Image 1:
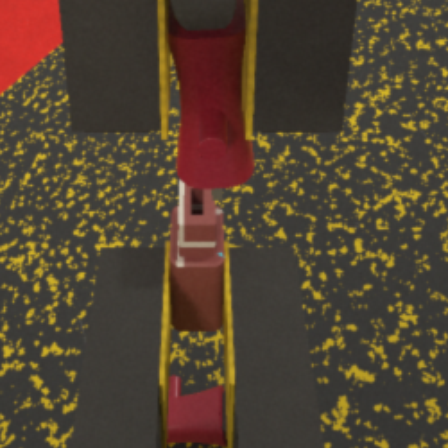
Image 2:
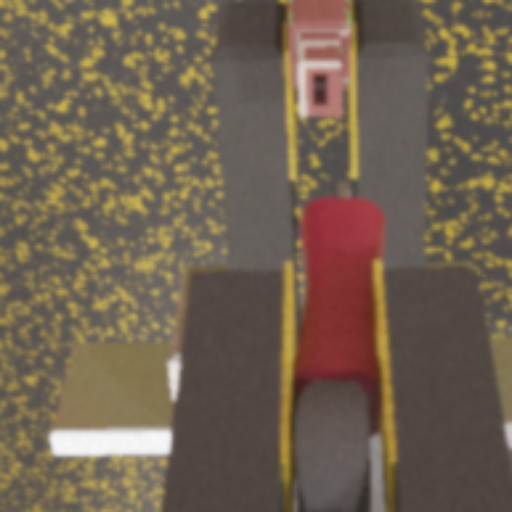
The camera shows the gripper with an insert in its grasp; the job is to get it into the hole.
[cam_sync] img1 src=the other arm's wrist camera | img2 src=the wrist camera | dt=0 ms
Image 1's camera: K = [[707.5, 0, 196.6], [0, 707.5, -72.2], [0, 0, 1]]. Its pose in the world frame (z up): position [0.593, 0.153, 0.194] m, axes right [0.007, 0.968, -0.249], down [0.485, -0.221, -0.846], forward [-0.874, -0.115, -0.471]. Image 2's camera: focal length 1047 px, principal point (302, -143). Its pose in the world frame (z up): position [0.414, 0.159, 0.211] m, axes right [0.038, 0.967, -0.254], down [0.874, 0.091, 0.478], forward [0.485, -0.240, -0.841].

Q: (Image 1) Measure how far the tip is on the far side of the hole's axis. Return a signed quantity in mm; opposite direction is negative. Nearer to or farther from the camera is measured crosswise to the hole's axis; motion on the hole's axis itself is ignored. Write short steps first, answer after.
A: Image 1: tip at (217, 187), hole at (197, 201)
Image 2: tip at (344, 195), hole at (320, 89)
Let g be the gap along the axis, d the offset away from image 1's camera, and s the offset to the right in image 1
s ≈ 3.0 mm
In image 1 it looks 1.8 mm out along the axis: 0.68 g + 0.73 d - 0.01 s = 1.8
In image 2 it looks 13.9 mm out along the axis: 0.63 g - 0.78 d = 13.9
Solving: g = 11.7 mm, d = -8.4 mm
=> -8.4

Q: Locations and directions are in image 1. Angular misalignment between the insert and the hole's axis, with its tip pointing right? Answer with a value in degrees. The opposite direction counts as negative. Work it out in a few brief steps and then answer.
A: Tip at (217, 187)
30 mm back along its center line: (205, 14)
If it were straight, that would be at (220, 12)
The difference has a component of 14.3 px left
At about 7.96 px/mm, that's 14.3 / 7.96 = 1.8 mm
Its rear end leans asin(1.8 / 30) = 3° that way, so its tip points right
=> 3
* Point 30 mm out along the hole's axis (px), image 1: (197, 49)
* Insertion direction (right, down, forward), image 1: [0.00, 0.90, 0.44]
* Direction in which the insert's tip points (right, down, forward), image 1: [0.06, 0.89, 0.45]
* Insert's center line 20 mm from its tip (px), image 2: (339, 322)
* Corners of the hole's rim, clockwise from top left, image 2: (312, 73), (327, 73), (328, 105), (313, 105)
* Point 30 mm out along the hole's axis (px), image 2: (322, 256)
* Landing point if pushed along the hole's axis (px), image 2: (342, 135)
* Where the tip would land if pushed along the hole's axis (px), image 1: (216, 244)

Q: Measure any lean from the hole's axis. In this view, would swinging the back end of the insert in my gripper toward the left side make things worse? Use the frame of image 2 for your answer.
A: Yes

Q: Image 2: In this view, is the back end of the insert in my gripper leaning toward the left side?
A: Yes
